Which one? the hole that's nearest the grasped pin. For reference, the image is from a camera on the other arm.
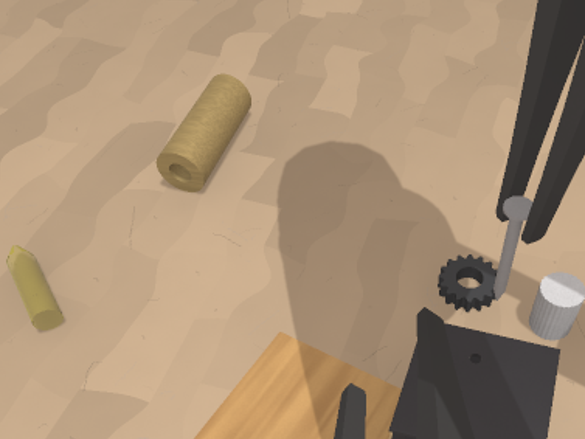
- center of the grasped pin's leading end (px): (496, 300)
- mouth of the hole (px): (475, 358)
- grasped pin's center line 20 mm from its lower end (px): (507, 258)
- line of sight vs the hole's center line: 33 degrees
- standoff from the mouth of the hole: 39.9 mm
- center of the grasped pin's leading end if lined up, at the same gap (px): (489, 293)
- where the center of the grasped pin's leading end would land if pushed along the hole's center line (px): (481, 364)
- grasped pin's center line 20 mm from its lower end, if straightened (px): (507, 258)
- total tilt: 0 degrees
